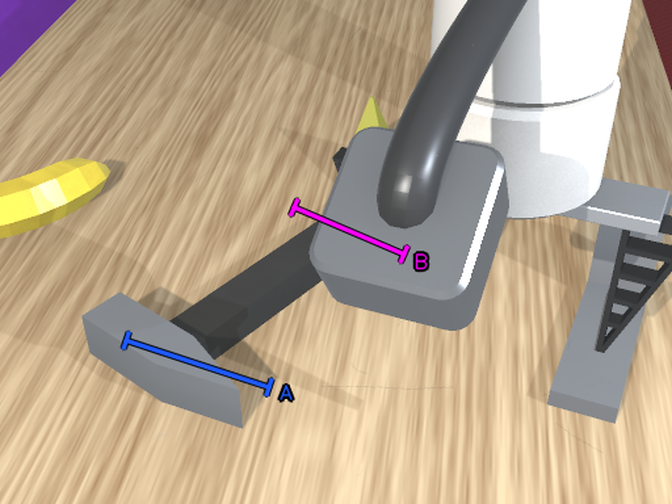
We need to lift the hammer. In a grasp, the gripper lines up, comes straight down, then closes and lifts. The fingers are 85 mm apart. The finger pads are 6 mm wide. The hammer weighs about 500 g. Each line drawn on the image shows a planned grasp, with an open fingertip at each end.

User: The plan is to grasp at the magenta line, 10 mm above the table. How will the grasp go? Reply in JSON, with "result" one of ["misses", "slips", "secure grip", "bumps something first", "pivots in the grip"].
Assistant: {"result": "pivots in the grip"}
